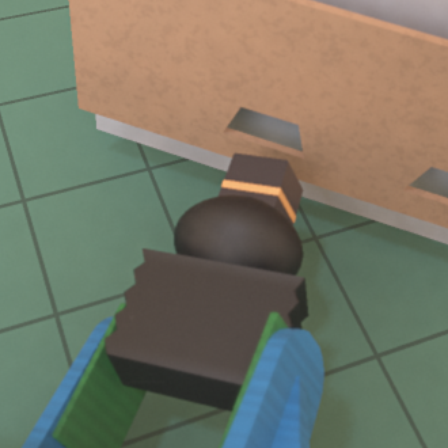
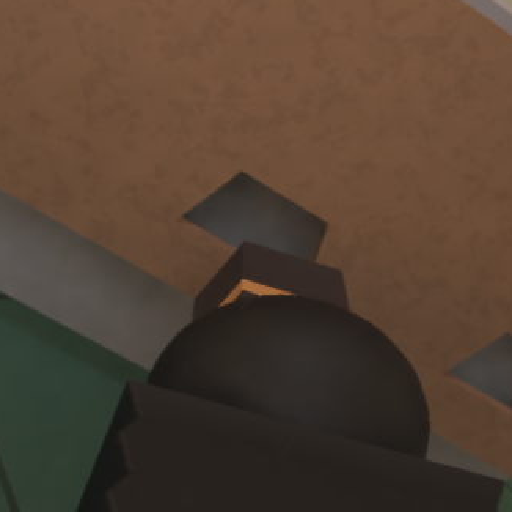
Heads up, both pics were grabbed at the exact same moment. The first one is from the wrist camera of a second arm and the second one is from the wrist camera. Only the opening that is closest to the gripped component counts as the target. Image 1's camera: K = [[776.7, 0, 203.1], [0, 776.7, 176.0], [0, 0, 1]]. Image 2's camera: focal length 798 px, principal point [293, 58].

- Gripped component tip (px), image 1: [263, 169]
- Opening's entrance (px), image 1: [266, 130]
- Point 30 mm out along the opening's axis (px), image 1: [223, 237]
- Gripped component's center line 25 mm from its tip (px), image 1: [231, 265]
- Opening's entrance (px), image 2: [262, 228]
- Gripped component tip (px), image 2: [279, 285]
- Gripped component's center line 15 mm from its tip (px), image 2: [284, 376]
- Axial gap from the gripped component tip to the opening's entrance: 10.5 mm
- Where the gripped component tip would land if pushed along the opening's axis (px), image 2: [278, 238]
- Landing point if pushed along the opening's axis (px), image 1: [276, 134]
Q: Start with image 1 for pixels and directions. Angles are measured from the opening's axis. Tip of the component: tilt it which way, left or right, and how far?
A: 2° to the right
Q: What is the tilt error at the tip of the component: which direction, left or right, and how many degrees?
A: Left, 2°
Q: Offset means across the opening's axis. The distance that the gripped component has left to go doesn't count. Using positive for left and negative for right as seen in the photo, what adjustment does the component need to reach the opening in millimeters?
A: +2.5 mm
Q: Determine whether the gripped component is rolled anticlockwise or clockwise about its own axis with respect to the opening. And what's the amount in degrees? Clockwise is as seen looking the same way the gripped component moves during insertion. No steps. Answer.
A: 13 degrees anticlockwise
